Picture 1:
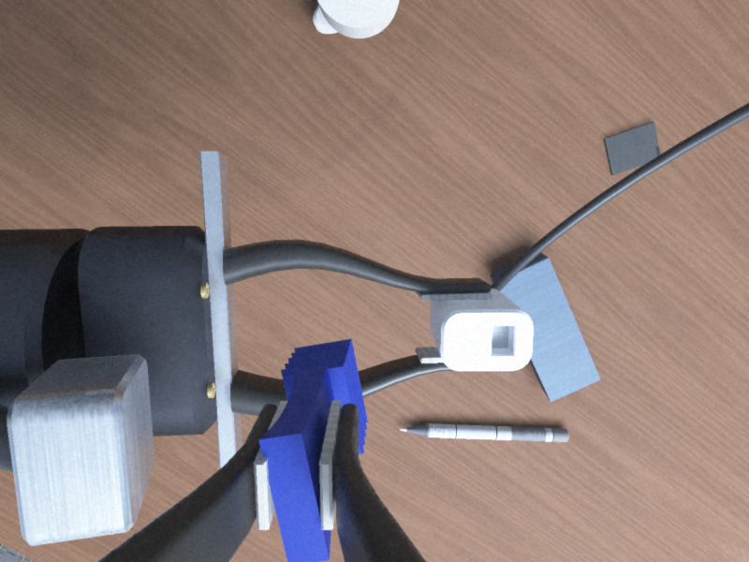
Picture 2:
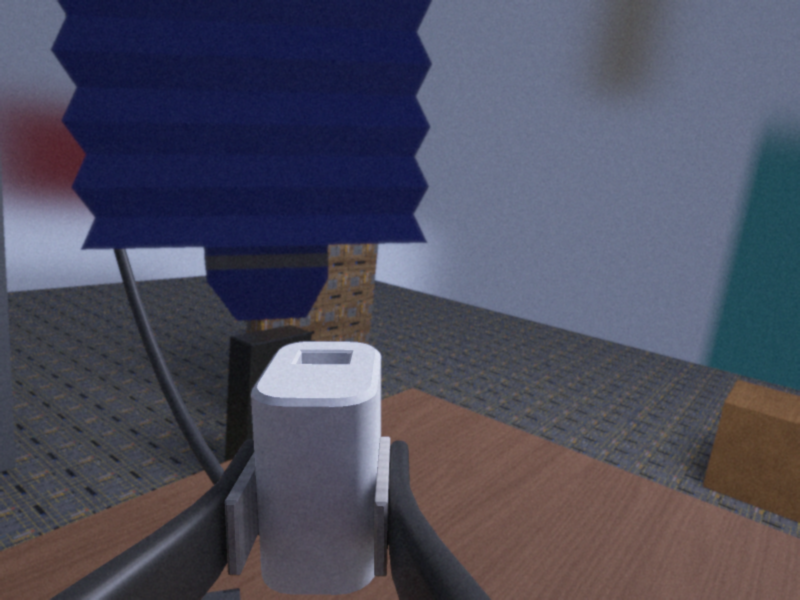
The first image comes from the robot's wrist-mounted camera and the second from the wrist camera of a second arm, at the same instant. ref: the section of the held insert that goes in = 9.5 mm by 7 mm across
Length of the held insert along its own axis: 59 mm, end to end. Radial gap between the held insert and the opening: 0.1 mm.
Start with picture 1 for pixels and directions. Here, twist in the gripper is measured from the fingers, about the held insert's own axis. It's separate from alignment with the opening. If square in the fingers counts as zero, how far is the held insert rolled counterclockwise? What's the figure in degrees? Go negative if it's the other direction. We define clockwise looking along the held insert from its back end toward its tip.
+10
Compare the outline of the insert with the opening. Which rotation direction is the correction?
Clockwise
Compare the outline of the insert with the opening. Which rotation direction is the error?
Counterclockwise
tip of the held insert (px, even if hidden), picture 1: (334, 375)
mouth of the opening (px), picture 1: (503, 340)
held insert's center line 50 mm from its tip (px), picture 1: (304, 471)
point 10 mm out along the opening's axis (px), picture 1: (511, 349)
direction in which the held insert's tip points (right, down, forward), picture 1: [0.04, -0.18, 0.98]
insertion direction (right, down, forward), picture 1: [0.00, -0.18, 0.98]
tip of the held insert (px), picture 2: (273, 312)
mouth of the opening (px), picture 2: (323, 356)
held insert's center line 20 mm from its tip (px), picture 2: (259, 66)
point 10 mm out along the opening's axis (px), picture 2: (322, 305)
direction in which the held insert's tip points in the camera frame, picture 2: [-0.01, 0.96, 0.28]
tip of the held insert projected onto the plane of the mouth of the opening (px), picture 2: (283, 541)
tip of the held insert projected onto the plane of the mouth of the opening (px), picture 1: (339, 350)
